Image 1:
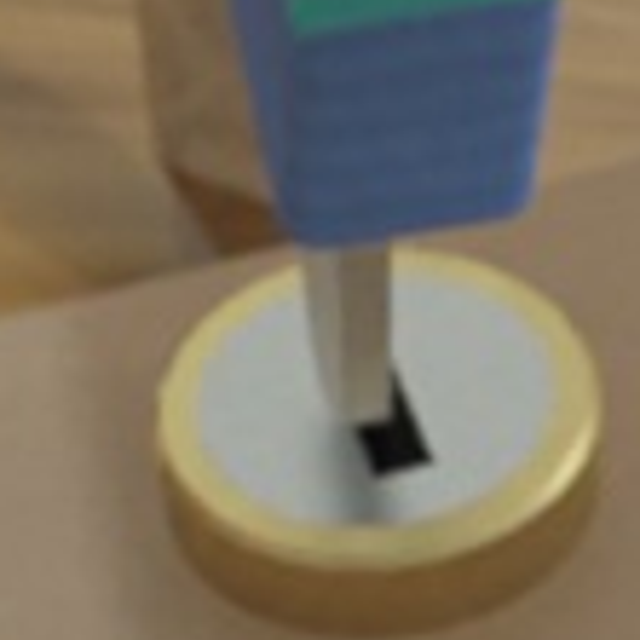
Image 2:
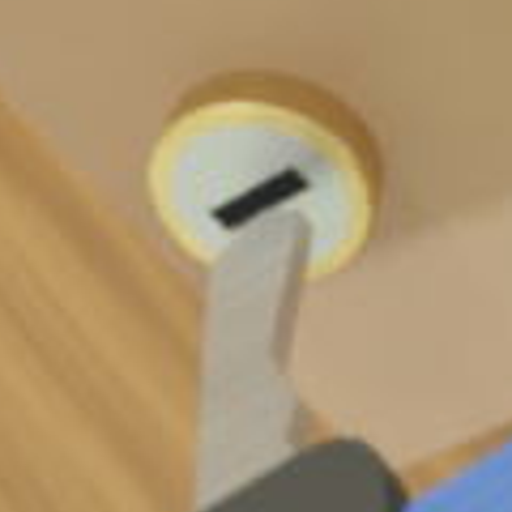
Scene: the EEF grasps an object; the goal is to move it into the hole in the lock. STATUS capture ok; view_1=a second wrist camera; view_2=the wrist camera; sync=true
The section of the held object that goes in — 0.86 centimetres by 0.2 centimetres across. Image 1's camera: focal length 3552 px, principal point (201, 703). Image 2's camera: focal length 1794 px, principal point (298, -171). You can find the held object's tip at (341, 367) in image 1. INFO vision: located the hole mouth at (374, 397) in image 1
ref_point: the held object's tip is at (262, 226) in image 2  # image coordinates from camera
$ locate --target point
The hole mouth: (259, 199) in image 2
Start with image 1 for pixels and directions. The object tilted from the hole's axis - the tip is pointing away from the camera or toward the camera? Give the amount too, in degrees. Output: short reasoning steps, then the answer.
If it were straight, the object would be seen about 46° from end-on
It's seen about 29° from end-on
Its tail end leans 46 - 29 = 17° toward the camera, so its tip points away from the camera
So: 17 degrees away

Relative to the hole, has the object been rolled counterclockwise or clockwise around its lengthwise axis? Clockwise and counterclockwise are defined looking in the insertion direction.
Clockwise

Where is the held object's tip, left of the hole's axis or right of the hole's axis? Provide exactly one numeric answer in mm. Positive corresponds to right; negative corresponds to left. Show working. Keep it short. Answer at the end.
Tip at (341, 367), hole at (374, 397)
Gap along the axis ≈ 1.9 mm
Pushed straight in, it lands at (345, 402)
Its miss has a component of 29.6 px left
Scale that way ≈ 24.65 px/mm
Offset = 29.6 / 24.65 = 1.2 mm
So: -1.2

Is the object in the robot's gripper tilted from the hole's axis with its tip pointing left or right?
Left

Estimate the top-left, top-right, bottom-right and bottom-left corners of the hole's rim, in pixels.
(313, 331), (374, 315), (437, 465), (374, 481)

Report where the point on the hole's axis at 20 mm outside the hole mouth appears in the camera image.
(333, 5)

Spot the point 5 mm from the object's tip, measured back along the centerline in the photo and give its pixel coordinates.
(345, 304)

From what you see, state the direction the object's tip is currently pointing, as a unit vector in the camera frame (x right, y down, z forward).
[0.01, 0.40, 0.92]

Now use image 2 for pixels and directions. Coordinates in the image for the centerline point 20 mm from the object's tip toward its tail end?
(261, 376)

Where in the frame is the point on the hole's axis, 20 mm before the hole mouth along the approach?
(195, 390)

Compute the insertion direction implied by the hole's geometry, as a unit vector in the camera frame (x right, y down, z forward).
[0.20, -0.48, 0.85]

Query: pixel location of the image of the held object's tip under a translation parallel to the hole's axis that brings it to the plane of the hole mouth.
(268, 210)
